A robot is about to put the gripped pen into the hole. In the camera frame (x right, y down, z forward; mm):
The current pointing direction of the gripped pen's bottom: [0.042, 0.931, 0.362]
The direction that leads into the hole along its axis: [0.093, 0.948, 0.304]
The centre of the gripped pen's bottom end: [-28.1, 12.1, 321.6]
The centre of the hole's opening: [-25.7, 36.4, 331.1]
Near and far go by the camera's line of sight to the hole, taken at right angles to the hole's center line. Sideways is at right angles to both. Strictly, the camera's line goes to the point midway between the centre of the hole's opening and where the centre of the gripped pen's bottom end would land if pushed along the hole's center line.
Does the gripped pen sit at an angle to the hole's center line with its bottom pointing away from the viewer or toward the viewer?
Away
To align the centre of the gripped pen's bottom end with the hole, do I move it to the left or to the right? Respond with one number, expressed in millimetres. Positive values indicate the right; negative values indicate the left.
0.2
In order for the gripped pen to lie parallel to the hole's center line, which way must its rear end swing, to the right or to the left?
Left
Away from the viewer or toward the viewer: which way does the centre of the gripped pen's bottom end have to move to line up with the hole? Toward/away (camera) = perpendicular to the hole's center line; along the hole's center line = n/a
Away
